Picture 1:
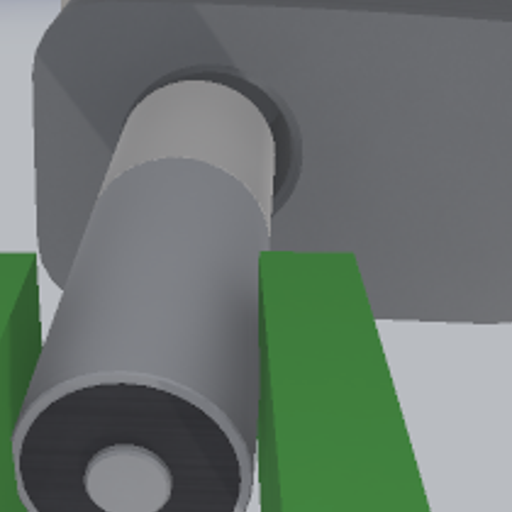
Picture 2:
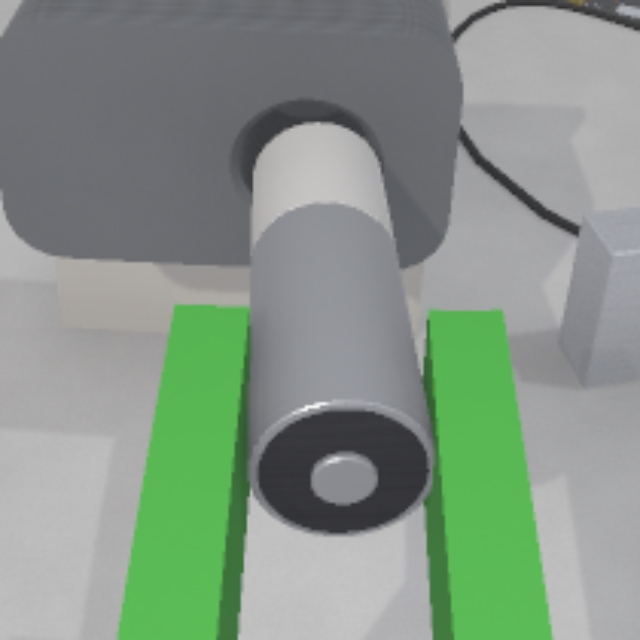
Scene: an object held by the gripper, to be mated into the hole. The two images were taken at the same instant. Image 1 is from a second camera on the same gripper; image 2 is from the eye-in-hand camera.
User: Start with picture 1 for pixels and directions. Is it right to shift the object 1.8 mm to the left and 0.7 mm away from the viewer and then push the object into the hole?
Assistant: No. That move goes the wrong way. Tilt the object's back end 5° toward the viewer, pivoting on its tip. Move the object 1.8 mm to the right and 0.7 mm away from the viewer. Then push it straight in.

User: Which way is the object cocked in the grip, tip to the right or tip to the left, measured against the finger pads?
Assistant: Right
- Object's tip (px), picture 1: (197, 152)
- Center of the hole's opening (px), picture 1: (210, 153)
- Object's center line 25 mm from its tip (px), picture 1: (179, 234)
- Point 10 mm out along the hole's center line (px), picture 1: (207, 178)
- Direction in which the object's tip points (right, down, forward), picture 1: [0.07, -0.55, 0.83]
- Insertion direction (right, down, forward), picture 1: [0.03, -0.48, 0.87]
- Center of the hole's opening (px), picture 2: (307, 167)
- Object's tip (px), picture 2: (317, 179)
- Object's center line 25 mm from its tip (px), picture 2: (324, 260)
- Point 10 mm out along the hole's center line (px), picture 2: (306, 200)
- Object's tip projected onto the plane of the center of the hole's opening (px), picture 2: (317, 172)
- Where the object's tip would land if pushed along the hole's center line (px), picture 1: (198, 146)
